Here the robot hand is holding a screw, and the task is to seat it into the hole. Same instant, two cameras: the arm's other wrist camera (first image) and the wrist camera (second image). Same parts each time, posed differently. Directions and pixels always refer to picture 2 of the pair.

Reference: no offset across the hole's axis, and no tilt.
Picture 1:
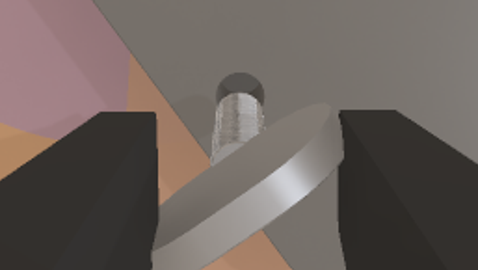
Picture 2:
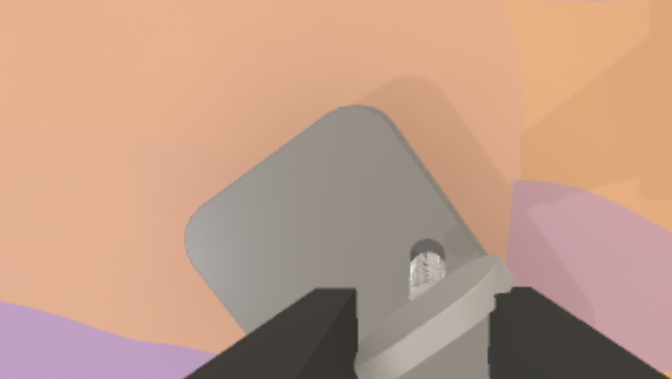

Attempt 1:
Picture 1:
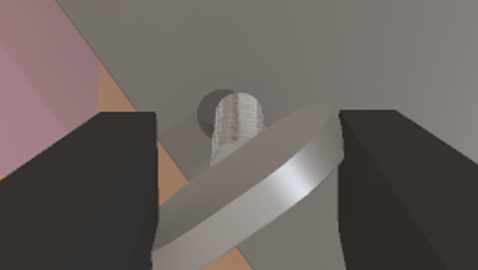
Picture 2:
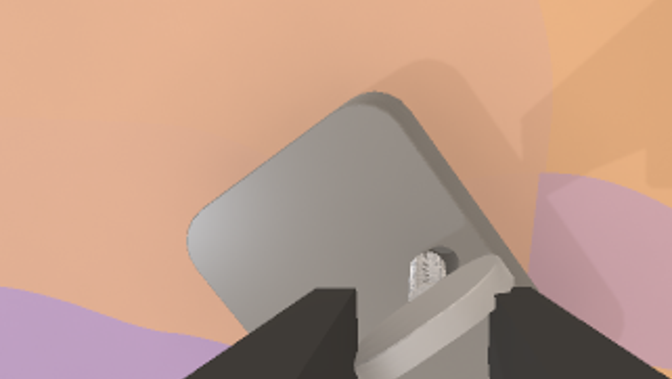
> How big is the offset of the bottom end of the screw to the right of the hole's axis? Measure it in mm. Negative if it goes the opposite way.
-2.6
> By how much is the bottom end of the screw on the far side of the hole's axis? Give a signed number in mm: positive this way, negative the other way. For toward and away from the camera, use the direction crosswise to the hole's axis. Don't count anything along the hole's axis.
0.7

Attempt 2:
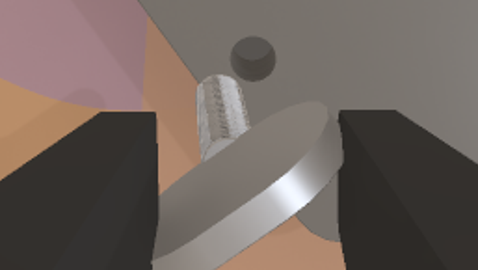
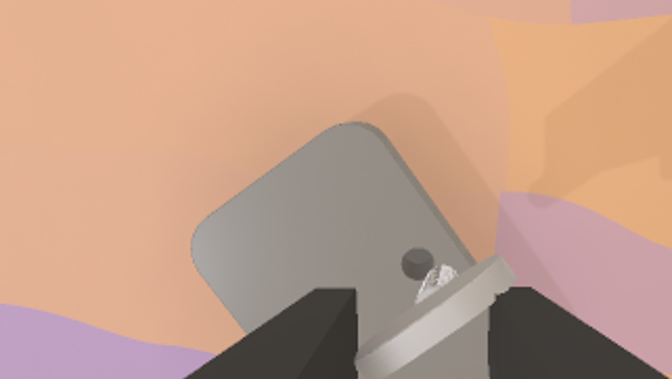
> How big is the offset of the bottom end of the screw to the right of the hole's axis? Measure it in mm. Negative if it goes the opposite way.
5.8
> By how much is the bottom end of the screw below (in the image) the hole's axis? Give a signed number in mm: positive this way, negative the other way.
-1.3

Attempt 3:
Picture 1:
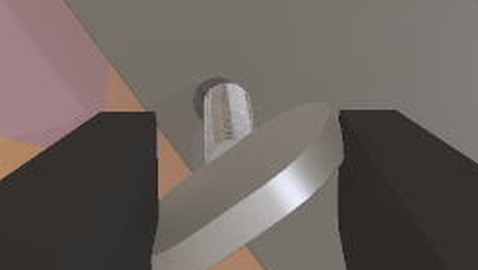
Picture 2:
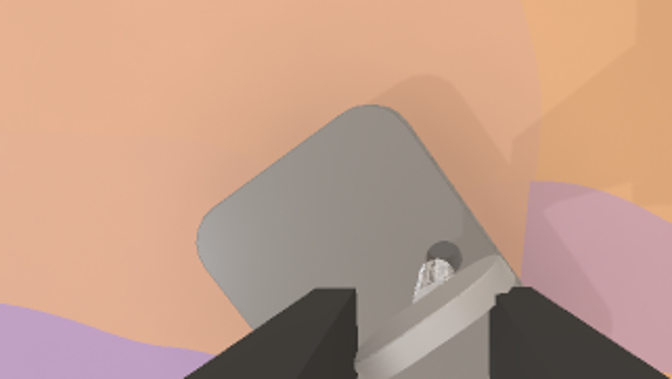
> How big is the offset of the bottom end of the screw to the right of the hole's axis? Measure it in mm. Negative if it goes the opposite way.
-1.9
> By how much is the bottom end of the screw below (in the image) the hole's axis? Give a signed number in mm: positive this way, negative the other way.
1.9

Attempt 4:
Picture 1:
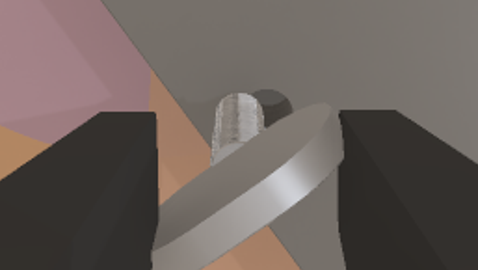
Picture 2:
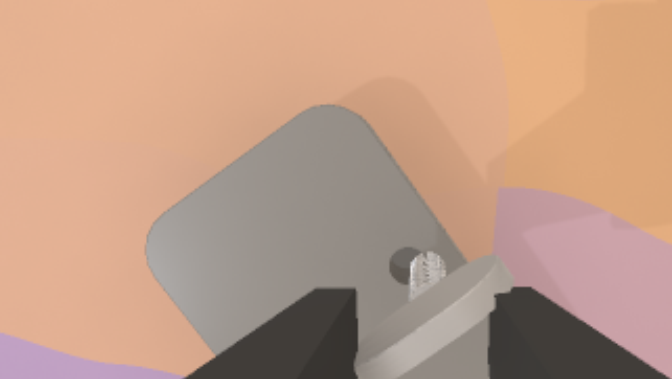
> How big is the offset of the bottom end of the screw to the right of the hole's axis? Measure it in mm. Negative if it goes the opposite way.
4.5
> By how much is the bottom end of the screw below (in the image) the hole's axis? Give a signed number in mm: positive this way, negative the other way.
0.3
